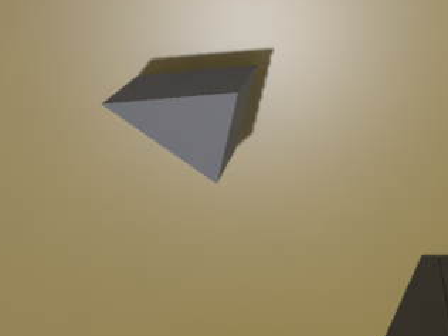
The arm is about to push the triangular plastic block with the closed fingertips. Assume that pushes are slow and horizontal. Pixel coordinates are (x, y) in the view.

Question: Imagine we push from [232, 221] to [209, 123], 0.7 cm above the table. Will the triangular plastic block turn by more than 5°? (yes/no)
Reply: yes
